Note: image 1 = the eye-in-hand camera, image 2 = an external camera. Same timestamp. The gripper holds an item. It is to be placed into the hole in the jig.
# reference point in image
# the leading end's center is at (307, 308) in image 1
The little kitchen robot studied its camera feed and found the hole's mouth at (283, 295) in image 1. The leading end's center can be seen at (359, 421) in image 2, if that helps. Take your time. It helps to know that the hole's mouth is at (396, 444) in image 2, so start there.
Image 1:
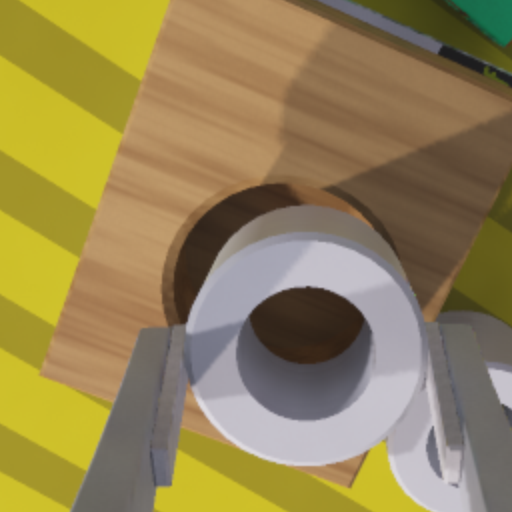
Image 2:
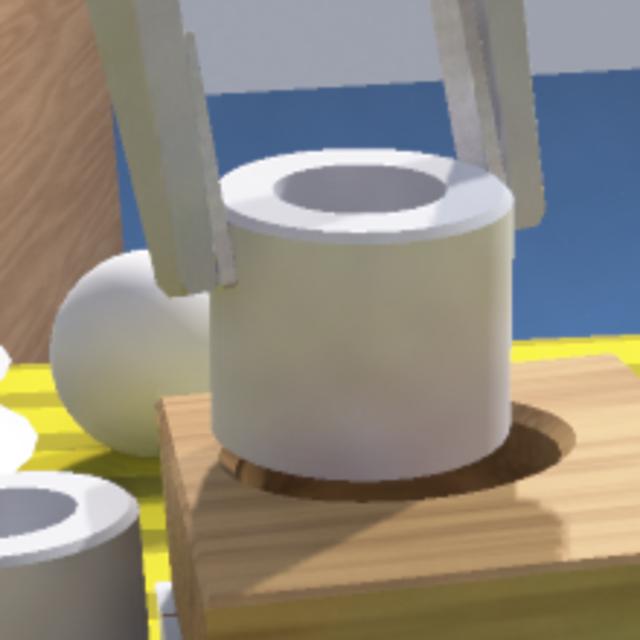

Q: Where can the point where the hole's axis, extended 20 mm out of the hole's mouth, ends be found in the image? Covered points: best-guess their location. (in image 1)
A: (281, 335)

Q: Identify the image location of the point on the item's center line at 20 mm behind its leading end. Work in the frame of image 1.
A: (306, 337)

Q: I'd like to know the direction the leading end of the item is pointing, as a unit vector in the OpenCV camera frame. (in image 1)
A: [-0.01, -0.27, 0.96]

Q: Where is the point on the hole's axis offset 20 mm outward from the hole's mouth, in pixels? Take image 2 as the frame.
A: (385, 289)

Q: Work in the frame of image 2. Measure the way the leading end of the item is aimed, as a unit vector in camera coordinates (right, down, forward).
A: [0.01, 0.97, 0.25]

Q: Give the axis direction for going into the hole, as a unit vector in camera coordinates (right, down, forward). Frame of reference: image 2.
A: [0.08, 0.99, 0.15]

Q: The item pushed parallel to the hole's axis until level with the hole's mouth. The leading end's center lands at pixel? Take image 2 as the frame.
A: (361, 449)

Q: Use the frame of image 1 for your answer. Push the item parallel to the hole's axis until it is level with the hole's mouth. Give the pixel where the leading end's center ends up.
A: (306, 301)

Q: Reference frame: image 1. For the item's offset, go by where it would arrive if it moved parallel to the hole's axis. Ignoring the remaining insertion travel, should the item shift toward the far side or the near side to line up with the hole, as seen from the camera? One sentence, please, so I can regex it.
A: It should shift toward the near side.

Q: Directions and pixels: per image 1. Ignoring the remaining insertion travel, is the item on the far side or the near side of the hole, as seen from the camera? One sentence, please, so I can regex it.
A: It is on the far side.

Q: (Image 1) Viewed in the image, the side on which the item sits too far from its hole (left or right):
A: Right

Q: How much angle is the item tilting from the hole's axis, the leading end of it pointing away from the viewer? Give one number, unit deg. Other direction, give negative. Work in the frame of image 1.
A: 7

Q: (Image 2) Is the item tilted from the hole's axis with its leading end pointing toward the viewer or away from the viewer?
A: away

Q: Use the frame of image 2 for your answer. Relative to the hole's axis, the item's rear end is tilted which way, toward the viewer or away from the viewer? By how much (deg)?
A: 6° toward

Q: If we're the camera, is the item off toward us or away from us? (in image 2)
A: toward us

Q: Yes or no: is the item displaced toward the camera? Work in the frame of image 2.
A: Yes
